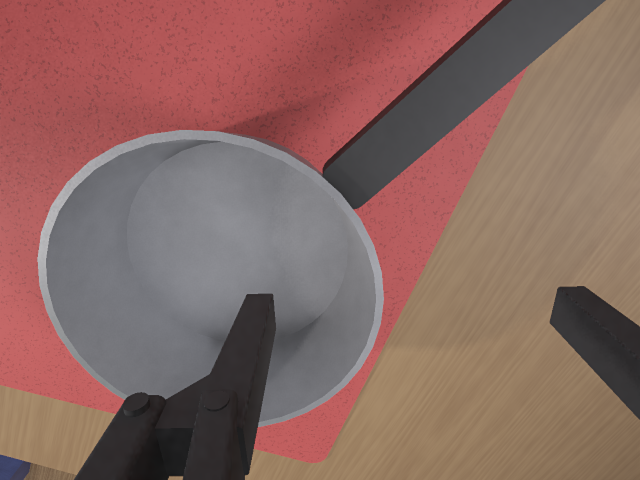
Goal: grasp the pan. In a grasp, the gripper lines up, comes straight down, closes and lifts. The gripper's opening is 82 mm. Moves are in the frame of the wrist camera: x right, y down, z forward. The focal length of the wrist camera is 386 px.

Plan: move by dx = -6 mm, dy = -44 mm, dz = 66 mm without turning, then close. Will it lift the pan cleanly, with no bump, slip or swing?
No

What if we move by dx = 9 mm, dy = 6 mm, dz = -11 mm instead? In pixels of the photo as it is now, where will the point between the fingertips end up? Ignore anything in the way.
(457, 336)

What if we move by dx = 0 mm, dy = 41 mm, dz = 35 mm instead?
(391, 399)

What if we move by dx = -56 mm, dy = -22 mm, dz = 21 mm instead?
(239, 234)
